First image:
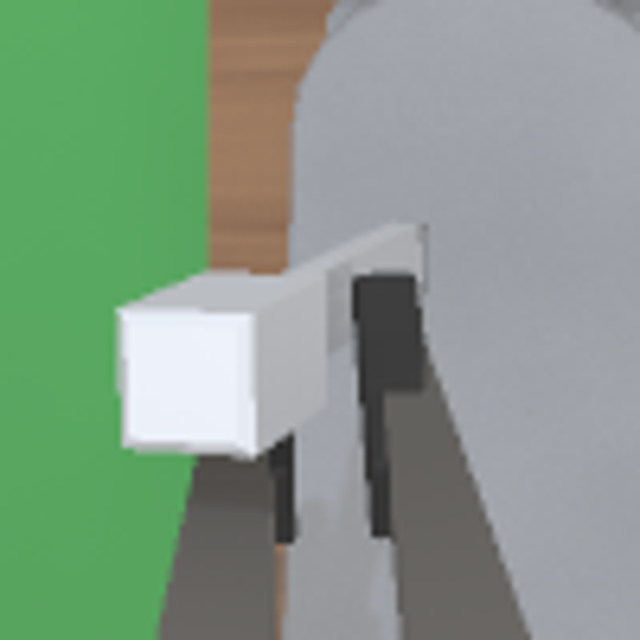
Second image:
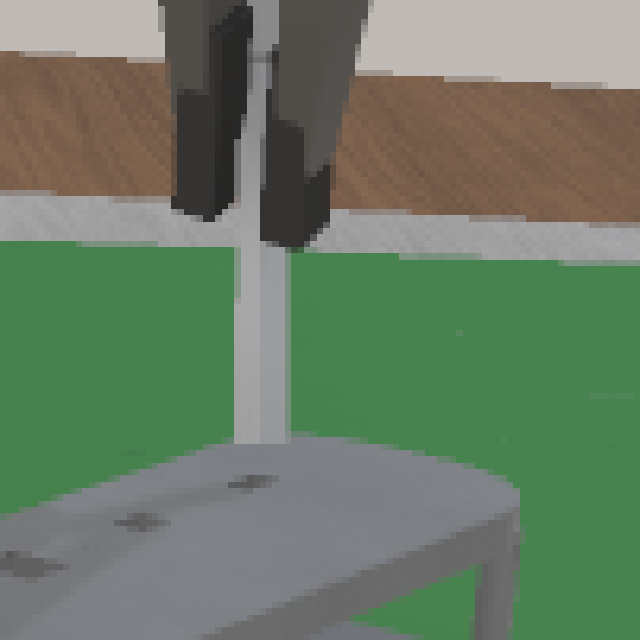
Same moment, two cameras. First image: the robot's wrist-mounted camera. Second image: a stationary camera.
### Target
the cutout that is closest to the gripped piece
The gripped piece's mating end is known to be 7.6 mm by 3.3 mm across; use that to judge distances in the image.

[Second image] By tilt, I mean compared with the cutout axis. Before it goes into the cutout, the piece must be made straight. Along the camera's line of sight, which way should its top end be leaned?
Toward the camera
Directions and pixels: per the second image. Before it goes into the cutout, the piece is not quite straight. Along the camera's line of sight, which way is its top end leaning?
Away from the camera
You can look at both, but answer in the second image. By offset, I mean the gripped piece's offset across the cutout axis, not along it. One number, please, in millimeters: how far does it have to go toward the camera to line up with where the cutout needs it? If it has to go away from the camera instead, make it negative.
+1.4 mm
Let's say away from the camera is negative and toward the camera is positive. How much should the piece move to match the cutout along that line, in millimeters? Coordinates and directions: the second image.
+1.4 mm
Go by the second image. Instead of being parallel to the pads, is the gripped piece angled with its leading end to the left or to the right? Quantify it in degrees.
right, 17°
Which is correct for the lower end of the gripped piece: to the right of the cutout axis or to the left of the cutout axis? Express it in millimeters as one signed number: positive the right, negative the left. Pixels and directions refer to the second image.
0.6
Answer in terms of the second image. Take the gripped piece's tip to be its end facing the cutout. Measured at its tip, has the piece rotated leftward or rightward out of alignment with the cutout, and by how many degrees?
Rightward, 5°
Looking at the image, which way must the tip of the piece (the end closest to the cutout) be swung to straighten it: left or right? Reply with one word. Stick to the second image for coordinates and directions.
left
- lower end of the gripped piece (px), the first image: (405, 258)
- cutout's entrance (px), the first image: (409, 259)
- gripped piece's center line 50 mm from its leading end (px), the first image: (253, 344)
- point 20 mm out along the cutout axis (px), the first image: (395, 321)
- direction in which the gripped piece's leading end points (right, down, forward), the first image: [0.32, -0.08, 0.94]
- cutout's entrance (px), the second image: (252, 482)
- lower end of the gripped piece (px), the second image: (261, 443)
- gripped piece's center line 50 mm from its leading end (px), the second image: (262, 30)
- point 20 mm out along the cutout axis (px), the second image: (266, 323)
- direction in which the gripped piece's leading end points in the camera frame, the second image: [-0.01, 0.99, 0.14]
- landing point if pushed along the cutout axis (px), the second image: (258, 479)
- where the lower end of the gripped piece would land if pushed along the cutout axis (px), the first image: (408, 245)
